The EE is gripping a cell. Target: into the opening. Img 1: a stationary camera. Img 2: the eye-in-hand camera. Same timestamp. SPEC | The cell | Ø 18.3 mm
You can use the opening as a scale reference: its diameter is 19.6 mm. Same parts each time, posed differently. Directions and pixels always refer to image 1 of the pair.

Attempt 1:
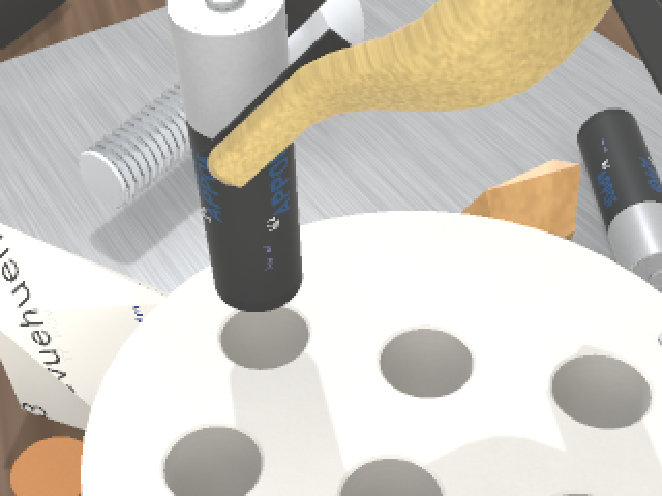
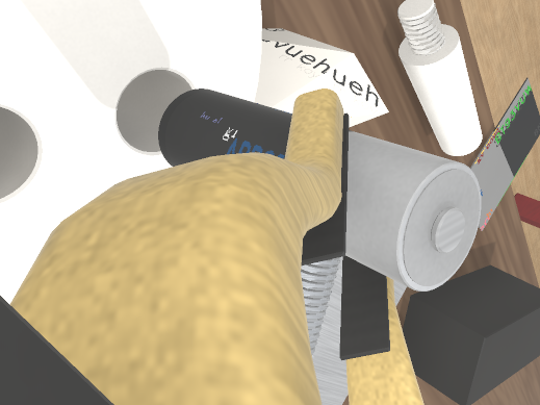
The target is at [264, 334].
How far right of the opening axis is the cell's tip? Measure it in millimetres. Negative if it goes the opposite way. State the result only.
0.2
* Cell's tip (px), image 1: [258, 279]
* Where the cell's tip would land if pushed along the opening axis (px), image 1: [265, 335]

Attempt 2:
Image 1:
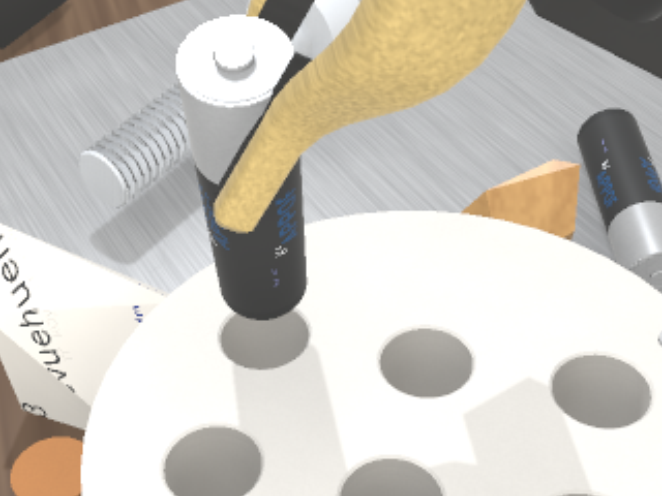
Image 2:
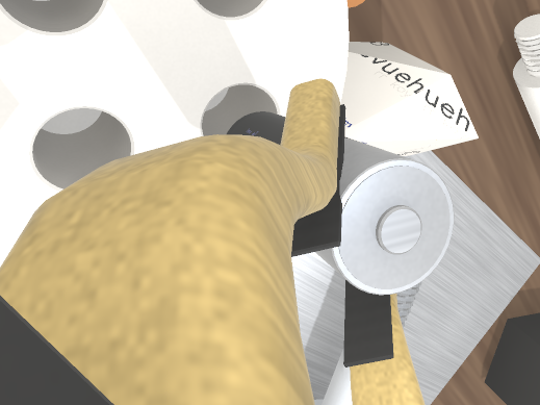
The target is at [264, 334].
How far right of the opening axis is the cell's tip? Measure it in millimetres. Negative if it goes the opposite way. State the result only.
1.1
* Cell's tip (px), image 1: [263, 283]
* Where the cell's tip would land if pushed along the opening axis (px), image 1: [268, 329]

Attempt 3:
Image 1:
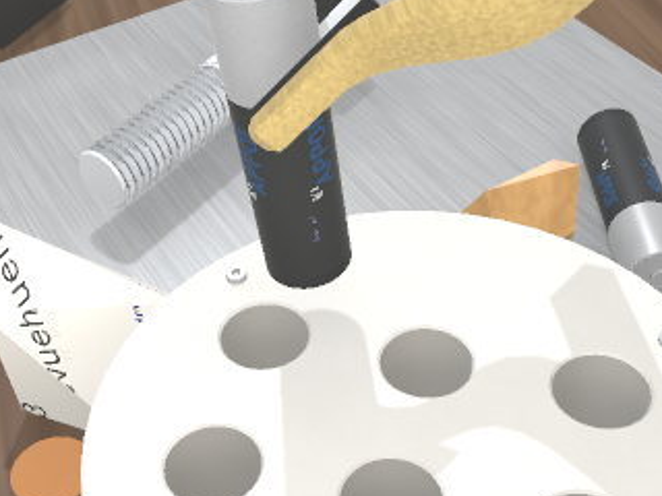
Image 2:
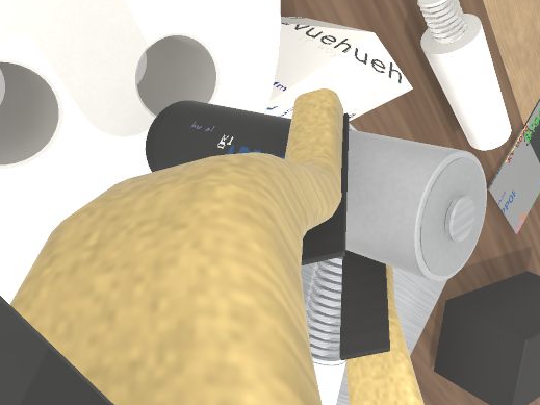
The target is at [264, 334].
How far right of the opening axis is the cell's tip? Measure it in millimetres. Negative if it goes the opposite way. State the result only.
11.1
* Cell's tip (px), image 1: [309, 259]
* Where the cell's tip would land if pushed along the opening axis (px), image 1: [312, 307]

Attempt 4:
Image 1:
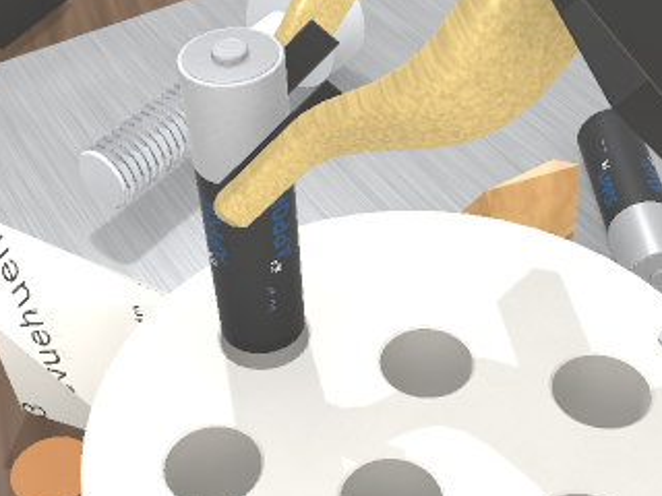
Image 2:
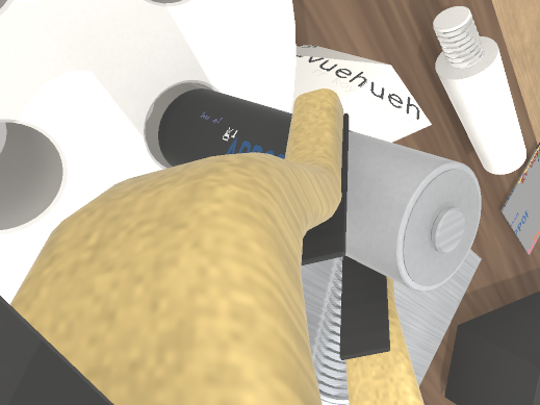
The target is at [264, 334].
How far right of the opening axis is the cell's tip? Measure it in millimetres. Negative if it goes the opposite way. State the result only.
0.0
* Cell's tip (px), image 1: [263, 323]
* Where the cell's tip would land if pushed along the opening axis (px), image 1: [264, 334]

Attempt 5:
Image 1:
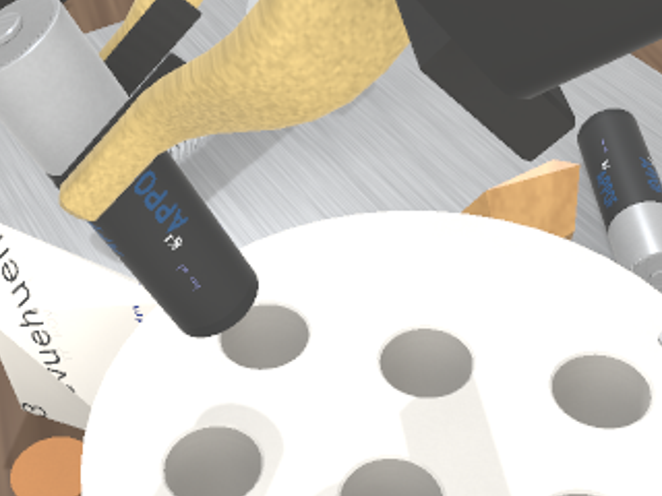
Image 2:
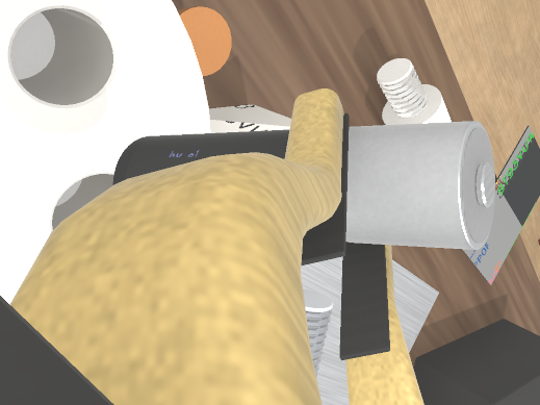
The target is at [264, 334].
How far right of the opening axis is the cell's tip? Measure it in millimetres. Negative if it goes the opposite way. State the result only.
-8.6
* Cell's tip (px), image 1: [217, 300]
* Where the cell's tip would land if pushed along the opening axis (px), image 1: [230, 377]

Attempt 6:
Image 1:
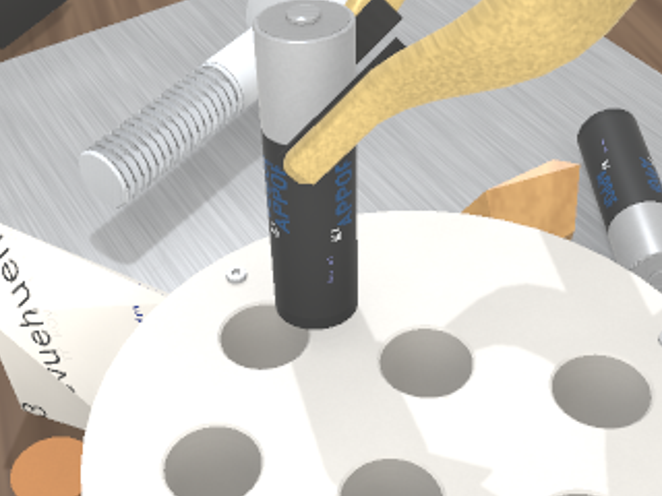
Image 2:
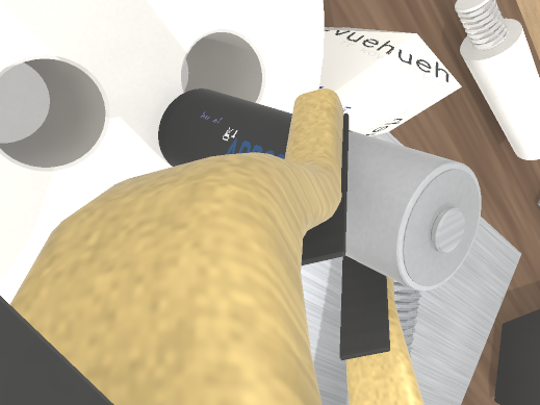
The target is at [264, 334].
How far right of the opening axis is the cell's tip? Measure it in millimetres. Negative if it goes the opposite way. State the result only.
12.1
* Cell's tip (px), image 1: [316, 304]
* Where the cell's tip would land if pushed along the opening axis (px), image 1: [317, 309]
